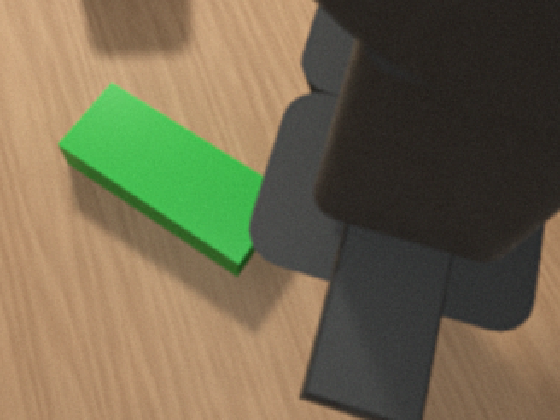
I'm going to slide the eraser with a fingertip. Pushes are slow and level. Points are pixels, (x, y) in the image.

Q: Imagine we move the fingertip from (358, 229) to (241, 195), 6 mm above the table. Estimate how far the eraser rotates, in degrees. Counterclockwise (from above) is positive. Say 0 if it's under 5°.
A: 0
